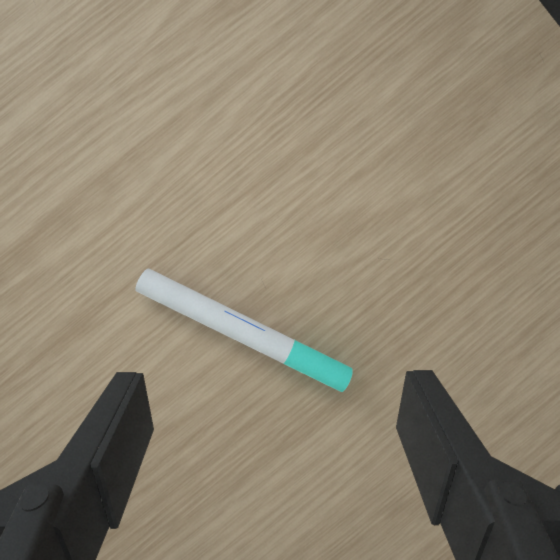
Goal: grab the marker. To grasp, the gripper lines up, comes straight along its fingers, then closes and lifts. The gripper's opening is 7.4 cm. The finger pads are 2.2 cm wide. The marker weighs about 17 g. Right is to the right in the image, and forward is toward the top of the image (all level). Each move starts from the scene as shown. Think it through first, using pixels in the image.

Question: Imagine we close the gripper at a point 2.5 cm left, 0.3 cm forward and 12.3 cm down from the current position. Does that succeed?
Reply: Open fingertips: (174, 330) and (294, 330)
Their height above the table: 0.7 cm
Way in: a finger hits the marker at (298, 357).
Answer: No.

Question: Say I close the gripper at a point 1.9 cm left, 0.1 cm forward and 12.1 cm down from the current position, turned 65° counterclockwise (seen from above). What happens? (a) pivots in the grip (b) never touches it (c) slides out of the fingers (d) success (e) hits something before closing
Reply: Open fingertips: (219, 388) and (269, 278)
Their height above the table: 1.0 cm
Way in: clear.
The fingers overlap it by 1.2 cm from their tips.
Width at the pads: 1.5 cm
Once gripped, the pads press on it head-on.
Weight: about 17 g
Center of mass: (245, 330)
The pads can hold that.
Answer: d
